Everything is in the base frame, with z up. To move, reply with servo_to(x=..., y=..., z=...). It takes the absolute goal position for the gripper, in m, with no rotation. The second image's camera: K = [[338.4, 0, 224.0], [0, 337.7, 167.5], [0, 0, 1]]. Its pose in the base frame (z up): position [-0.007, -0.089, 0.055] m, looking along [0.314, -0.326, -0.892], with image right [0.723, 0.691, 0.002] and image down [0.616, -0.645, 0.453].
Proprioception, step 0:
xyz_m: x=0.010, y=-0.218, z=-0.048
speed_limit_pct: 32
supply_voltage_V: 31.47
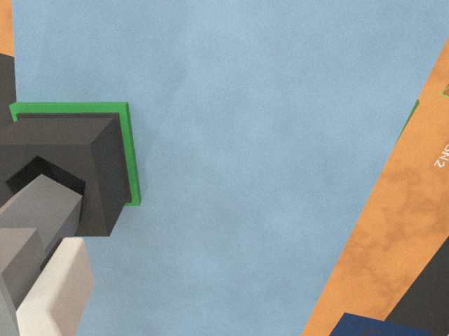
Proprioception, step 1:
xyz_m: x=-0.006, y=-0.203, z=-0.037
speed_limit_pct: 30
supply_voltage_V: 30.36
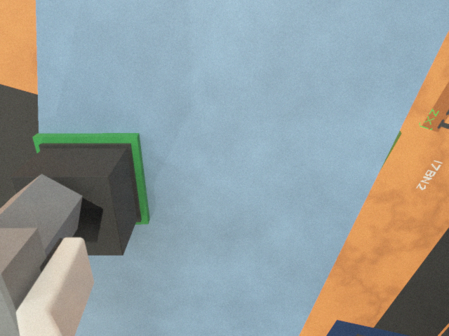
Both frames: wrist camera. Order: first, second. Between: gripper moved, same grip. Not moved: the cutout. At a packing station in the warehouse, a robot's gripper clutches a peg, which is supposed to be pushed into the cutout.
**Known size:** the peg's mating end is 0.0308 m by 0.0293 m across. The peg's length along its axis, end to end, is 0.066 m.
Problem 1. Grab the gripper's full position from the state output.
x=-0.006, y=-0.203, z=-0.037

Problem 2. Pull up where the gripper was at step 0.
x=0.010, y=-0.218, z=-0.048

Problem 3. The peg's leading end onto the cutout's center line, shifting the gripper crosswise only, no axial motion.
servo_to(x=0.006, y=-0.215, z=-0.037)
